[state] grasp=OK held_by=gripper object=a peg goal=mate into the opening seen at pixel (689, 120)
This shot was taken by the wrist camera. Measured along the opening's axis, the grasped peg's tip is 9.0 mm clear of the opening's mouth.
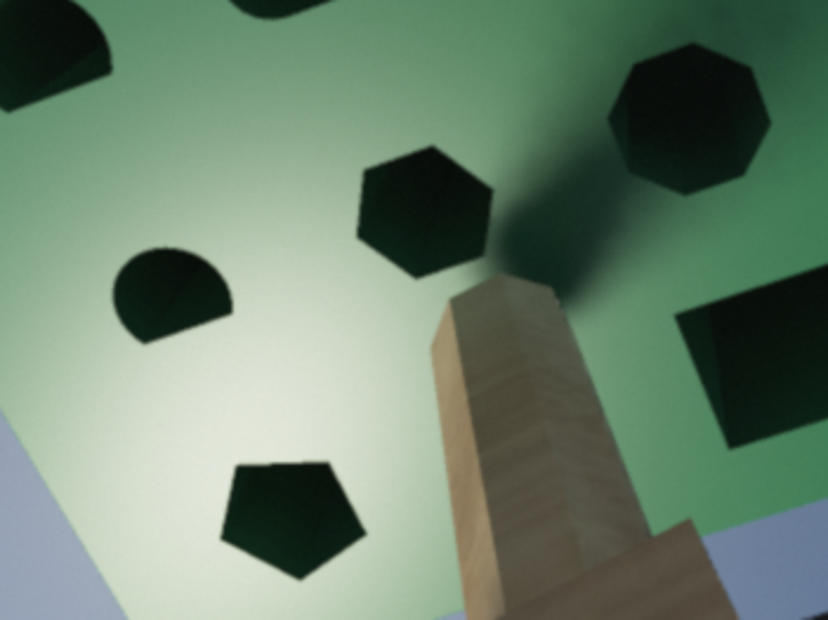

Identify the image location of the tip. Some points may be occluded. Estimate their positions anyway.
(502, 340)
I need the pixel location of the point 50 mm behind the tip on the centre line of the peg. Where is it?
(561, 566)
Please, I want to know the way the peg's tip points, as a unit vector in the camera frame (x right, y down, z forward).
[-0.20, -0.23, 0.95]
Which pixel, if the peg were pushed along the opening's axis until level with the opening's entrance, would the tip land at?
(508, 307)
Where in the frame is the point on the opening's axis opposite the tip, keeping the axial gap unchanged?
(693, 145)
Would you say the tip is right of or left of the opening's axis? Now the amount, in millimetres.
left, 24.4 mm
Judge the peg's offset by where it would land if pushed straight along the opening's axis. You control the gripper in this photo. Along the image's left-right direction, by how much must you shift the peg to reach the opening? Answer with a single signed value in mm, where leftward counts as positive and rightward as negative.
-24.4 mm
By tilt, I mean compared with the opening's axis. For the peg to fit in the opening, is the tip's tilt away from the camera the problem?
Yes
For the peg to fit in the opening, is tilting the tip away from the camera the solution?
No
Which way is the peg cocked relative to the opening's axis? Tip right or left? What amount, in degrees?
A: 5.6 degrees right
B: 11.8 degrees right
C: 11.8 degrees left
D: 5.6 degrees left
C
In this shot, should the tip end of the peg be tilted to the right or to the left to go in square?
It should be tilted to the right.
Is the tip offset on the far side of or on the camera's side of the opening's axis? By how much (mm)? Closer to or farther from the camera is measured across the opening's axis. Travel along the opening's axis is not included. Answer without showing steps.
far side, 30.1 mm
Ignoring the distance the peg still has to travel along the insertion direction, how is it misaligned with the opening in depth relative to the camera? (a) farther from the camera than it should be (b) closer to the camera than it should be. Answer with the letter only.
a
